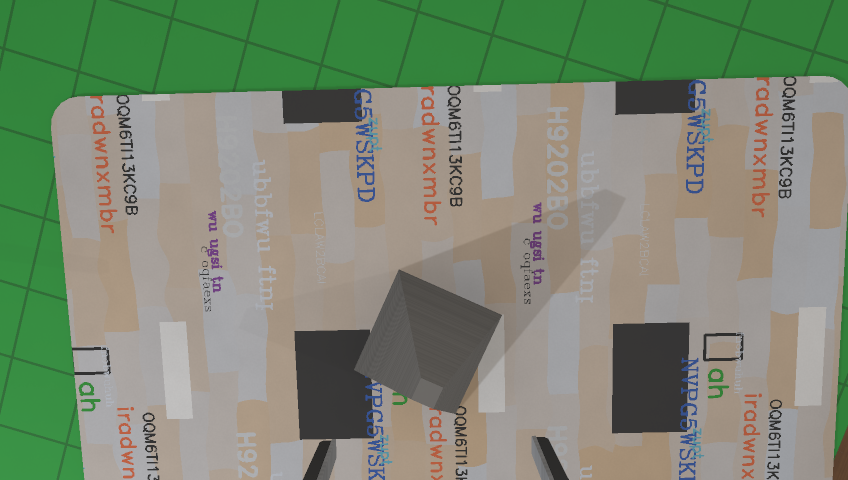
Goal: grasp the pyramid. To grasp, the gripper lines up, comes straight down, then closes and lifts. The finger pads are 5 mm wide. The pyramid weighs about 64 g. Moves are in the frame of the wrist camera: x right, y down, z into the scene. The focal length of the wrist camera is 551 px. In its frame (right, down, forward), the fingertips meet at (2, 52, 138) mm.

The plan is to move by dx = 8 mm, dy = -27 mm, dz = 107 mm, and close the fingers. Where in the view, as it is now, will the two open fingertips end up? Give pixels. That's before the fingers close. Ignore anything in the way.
(392, 296) and (502, 294)

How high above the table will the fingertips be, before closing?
13 mm

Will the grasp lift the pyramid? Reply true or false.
false

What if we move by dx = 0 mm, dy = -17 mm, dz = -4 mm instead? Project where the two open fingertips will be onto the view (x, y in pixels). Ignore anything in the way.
(333, 386) and (535, 382)

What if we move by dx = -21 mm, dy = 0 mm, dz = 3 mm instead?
(255, 442) and (445, 440)

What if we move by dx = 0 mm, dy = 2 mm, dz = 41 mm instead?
(356, 407) and (507, 405)

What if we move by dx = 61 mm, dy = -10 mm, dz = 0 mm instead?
(580, 408) and (776, 405)

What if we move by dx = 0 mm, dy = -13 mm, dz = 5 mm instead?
(339, 391) and (527, 387)

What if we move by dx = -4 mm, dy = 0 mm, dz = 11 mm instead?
(327, 433) and (509, 430)

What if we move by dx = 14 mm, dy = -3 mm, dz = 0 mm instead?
(393, 434) and (588, 431)
